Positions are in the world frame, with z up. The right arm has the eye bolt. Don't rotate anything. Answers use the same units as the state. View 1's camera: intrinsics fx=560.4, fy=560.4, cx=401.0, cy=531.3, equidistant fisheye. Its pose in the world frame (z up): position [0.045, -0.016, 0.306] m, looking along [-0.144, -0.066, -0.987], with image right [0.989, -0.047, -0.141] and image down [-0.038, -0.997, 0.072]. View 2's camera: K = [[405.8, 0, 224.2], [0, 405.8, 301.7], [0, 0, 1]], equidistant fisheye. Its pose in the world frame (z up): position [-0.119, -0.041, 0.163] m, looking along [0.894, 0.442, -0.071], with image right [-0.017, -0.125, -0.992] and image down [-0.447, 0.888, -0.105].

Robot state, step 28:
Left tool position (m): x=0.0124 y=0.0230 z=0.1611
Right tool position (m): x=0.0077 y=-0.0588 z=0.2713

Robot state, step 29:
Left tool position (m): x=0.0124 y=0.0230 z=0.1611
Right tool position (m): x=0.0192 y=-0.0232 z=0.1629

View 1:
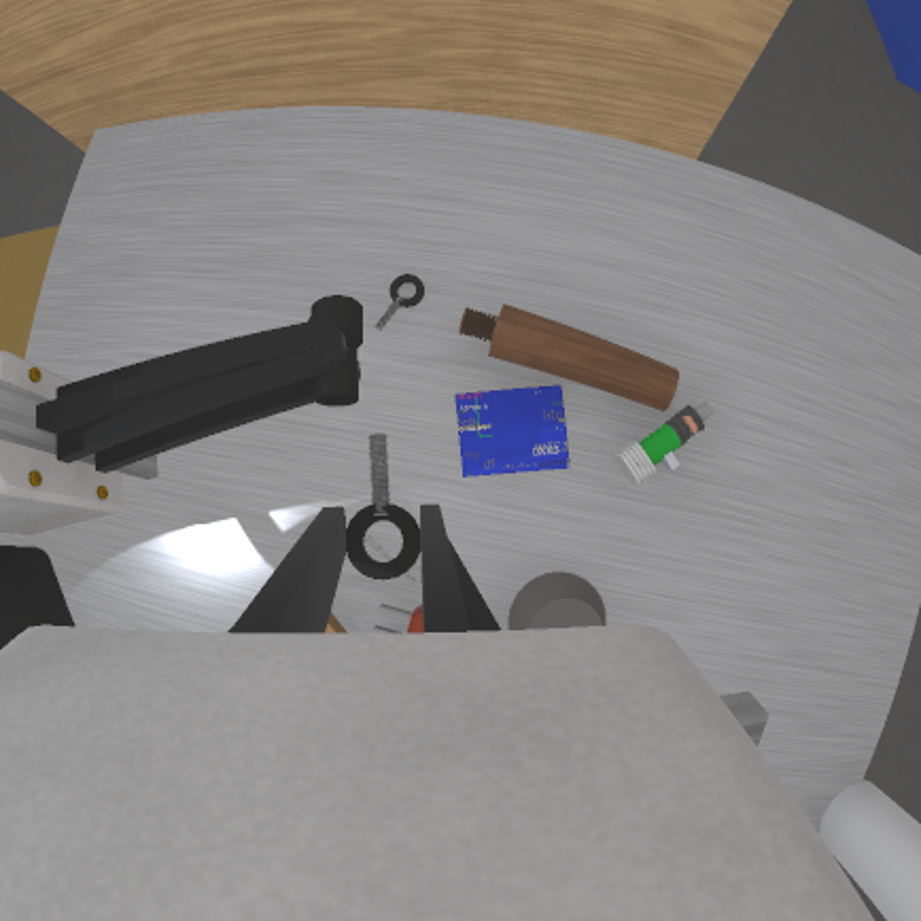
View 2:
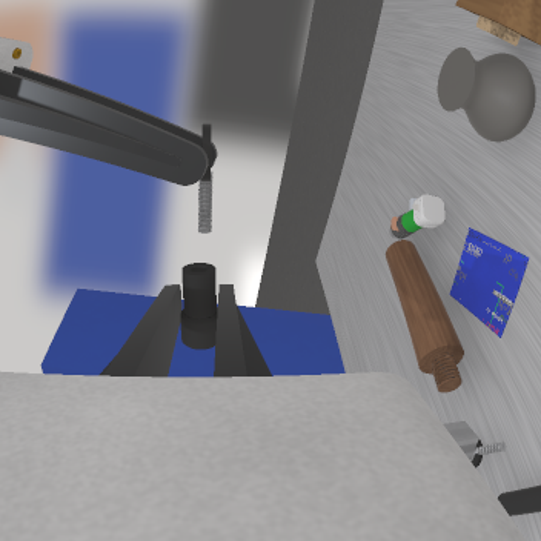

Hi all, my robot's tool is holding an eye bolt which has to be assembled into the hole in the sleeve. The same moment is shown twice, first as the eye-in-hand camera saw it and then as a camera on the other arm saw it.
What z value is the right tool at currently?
0.1629 m

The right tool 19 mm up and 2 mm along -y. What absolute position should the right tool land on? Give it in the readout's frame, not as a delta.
x=0.0192 y=-0.0252 z=0.1819

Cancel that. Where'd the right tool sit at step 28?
x=0.0077 y=-0.0588 z=0.2713
